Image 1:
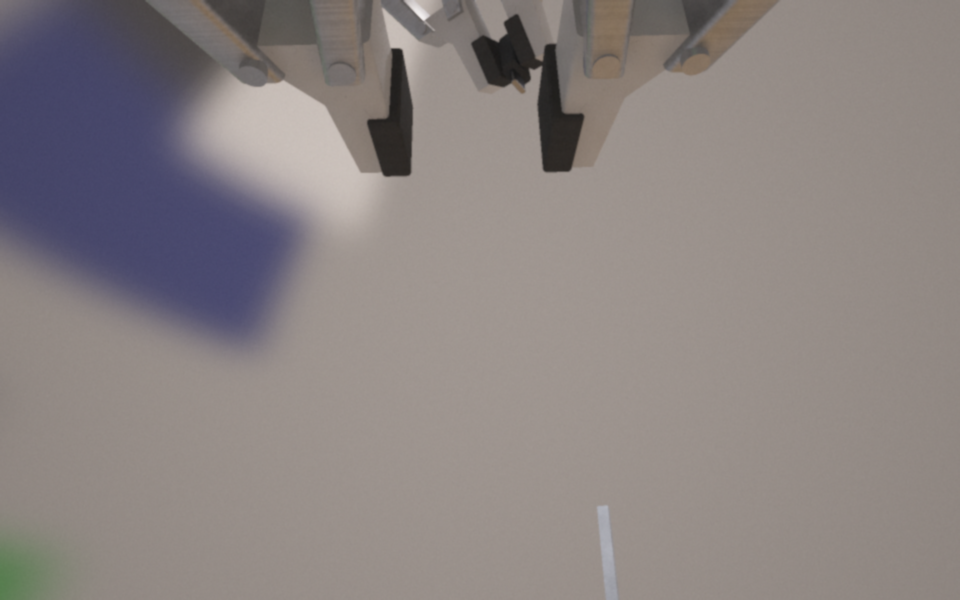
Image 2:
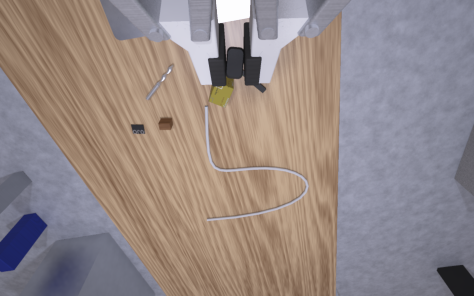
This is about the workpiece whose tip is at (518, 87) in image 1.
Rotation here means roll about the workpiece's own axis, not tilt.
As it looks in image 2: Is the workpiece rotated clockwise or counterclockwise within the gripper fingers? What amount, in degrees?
clockwise, 6°
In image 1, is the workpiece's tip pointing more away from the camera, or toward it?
toward
